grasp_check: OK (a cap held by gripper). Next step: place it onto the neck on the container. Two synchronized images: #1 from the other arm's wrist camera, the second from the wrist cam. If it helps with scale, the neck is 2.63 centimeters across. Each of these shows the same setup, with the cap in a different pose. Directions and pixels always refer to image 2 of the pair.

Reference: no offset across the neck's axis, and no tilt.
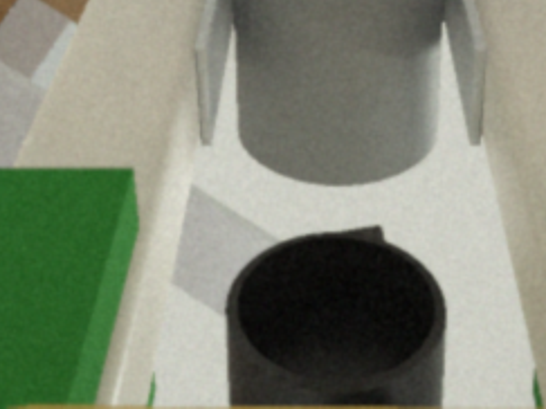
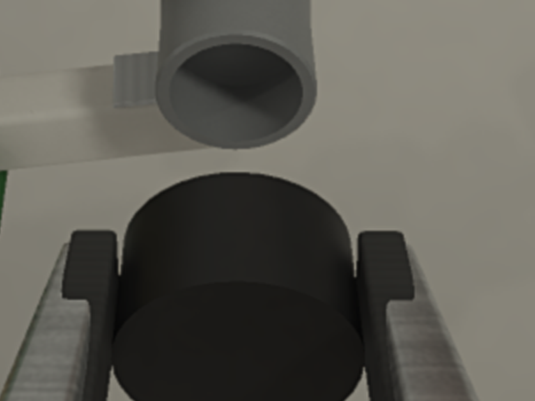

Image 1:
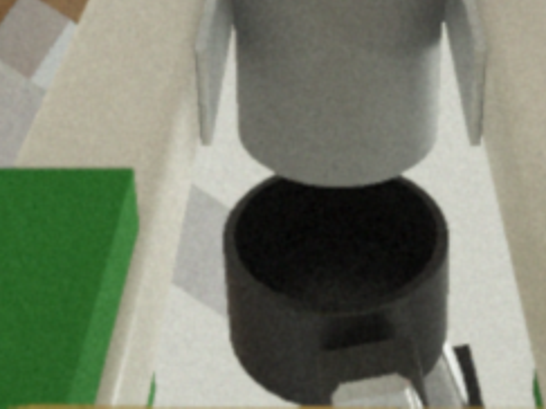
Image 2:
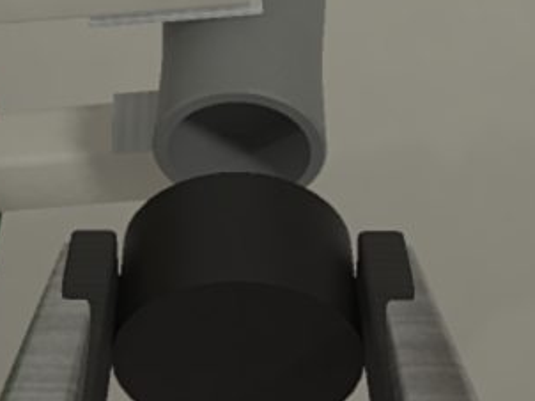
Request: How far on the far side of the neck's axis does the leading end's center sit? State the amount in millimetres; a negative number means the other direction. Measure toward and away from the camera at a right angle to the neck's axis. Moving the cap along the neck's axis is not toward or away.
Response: 0.1
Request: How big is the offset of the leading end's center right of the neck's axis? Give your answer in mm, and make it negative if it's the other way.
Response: 0.1
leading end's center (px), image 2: [237, 249]

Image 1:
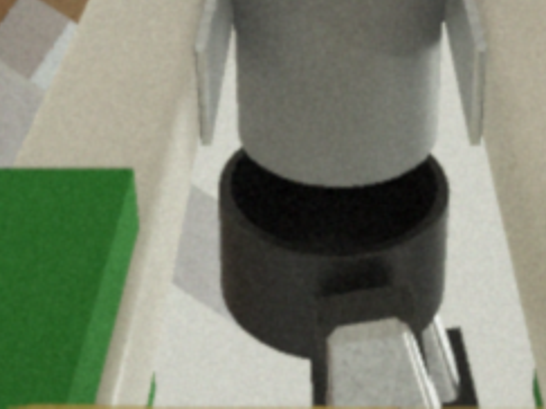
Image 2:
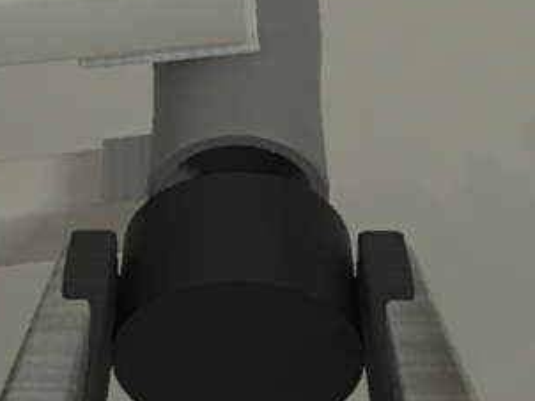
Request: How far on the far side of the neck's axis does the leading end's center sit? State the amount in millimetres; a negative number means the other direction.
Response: 0.4
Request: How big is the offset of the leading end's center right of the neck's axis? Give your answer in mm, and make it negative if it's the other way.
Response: -0.2
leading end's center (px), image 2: [237, 249]

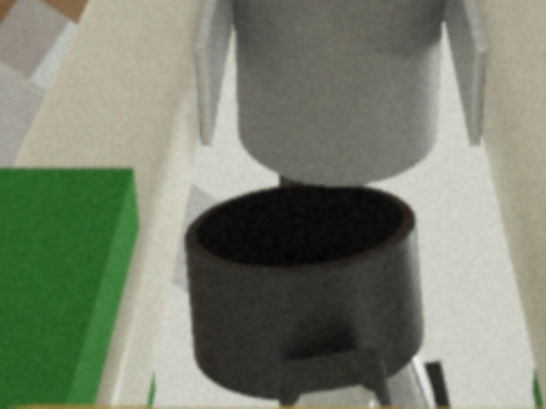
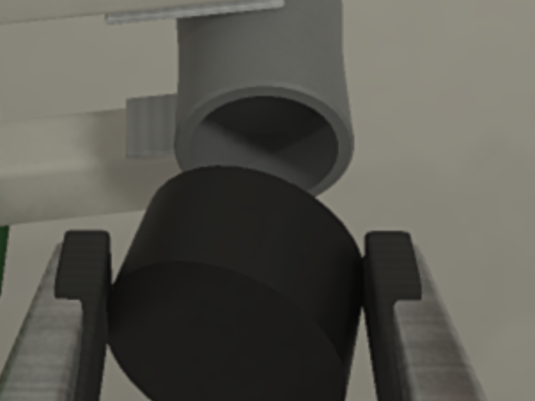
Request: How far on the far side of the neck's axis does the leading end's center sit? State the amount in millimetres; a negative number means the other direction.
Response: 4.9
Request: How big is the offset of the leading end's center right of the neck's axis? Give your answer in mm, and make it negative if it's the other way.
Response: -2.0
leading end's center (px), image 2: [252, 253]

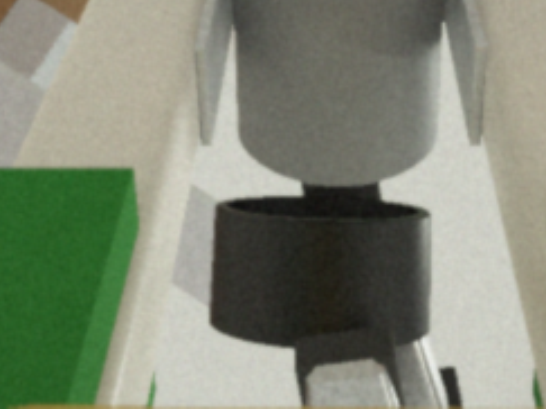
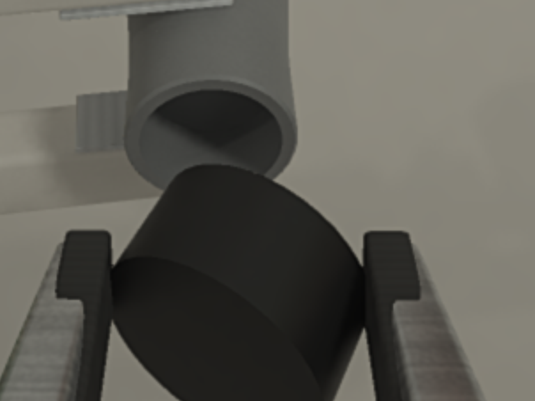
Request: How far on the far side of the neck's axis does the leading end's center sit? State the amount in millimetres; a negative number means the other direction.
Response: 2.1
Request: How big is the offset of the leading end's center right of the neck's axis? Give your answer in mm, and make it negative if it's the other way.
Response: 6.8
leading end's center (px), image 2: [264, 252]
